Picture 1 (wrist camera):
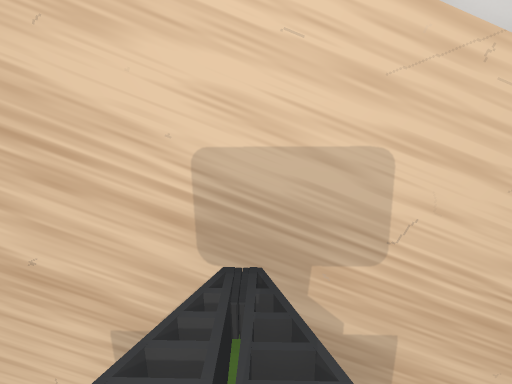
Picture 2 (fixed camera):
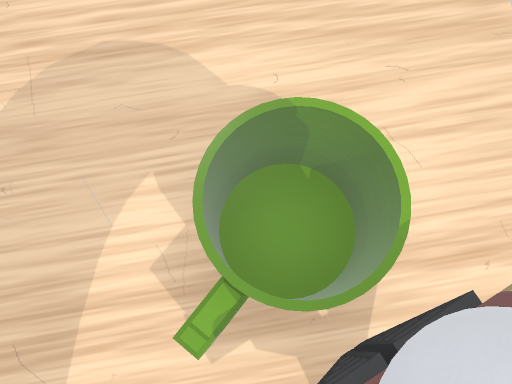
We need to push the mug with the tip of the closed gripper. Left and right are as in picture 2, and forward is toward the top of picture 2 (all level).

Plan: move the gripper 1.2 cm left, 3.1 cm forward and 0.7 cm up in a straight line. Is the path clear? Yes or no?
No
